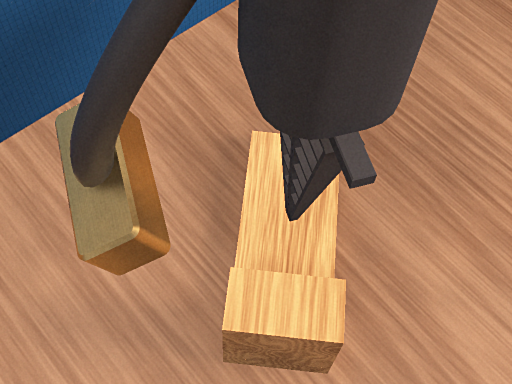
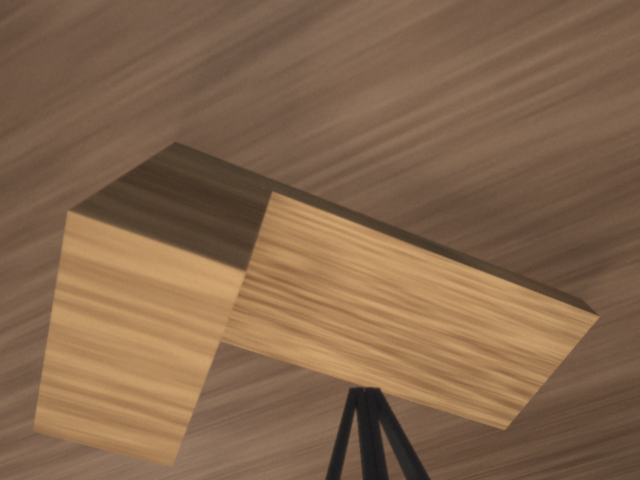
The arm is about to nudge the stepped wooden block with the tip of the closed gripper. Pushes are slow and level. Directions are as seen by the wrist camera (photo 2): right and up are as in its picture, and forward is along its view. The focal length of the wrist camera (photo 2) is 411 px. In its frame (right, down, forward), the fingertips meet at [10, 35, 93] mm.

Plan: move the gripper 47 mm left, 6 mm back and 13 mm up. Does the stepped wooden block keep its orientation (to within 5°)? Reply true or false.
true

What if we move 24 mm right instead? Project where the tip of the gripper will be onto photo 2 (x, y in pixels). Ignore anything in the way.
[471, 394]

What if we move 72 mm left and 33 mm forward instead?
[117, 354]

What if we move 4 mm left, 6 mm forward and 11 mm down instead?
[342, 429]
